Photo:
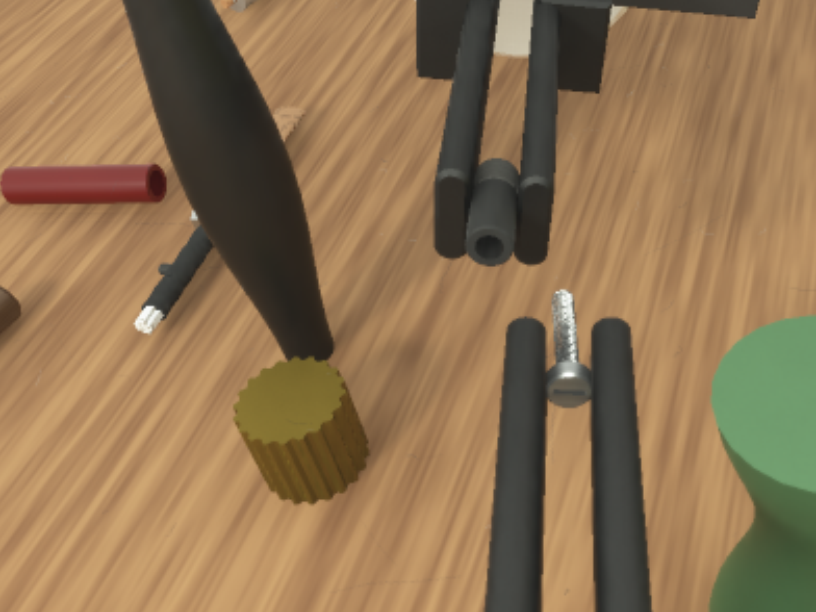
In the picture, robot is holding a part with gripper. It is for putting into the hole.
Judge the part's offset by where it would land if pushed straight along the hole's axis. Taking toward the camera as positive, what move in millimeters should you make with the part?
9 mm
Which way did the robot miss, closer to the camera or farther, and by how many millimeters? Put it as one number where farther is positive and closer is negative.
+9 mm
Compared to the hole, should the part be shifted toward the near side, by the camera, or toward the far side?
Toward the near side, 9 mm.
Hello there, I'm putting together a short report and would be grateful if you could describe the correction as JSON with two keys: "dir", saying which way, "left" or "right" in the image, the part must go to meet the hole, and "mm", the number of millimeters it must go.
{"dir": "left", "mm": 13}
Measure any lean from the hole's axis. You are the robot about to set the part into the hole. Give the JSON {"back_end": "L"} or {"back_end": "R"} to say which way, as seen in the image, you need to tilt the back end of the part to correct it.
{"back_end": "L"}
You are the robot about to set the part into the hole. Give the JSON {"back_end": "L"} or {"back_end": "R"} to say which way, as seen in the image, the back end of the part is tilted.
{"back_end": "R"}
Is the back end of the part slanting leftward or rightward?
It slants rightward.
